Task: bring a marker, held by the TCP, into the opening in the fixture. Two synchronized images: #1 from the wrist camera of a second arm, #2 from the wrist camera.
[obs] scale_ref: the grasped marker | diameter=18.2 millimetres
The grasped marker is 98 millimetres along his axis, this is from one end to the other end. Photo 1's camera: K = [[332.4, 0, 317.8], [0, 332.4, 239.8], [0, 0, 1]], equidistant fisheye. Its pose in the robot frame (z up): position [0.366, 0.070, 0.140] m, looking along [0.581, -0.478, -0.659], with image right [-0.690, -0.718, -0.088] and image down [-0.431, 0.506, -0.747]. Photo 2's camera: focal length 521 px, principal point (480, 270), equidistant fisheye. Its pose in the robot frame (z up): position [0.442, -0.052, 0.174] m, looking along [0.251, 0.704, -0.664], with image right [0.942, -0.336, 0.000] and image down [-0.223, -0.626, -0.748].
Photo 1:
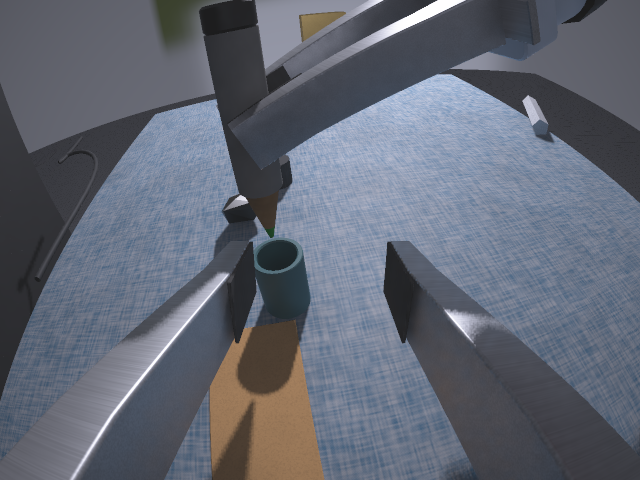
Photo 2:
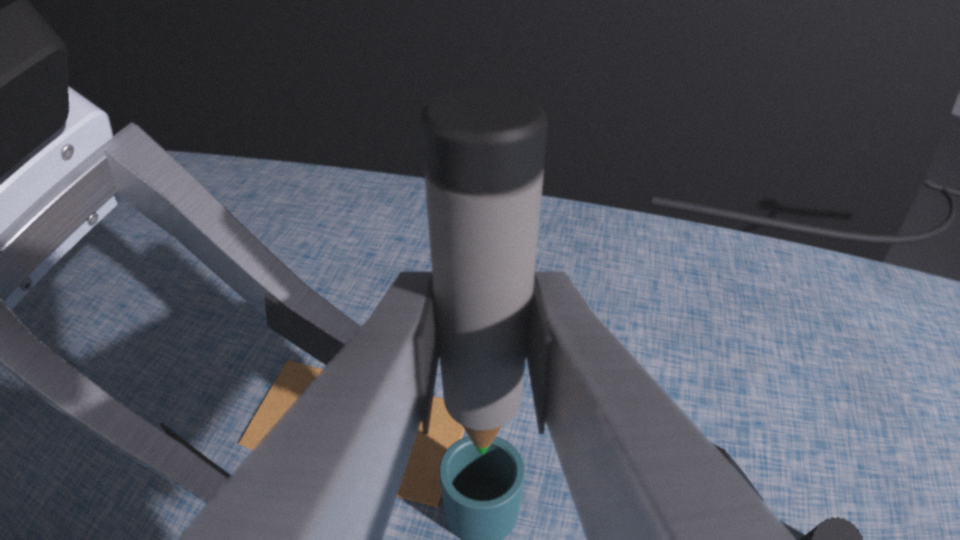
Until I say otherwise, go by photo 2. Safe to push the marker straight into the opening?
Yes. It's lined up and straight, so push it straight in.
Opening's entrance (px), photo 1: (276, 254)
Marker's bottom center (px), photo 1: (271, 236)
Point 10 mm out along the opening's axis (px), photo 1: (272, 238)
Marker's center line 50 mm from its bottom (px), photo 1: (249, 132)
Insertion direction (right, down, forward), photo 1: [0.09, 0.75, 0.66]
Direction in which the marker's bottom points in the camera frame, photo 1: [0.08, 0.75, 0.66]
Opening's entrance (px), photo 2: (481, 469)
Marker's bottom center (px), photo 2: (482, 451)
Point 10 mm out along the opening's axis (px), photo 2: (482, 453)
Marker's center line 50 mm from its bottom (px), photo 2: (482, 332)
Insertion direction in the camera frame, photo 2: [0.00, 0.75, 0.66]
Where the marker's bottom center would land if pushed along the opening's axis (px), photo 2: (481, 469)
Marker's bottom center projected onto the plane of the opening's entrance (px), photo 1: (276, 254)
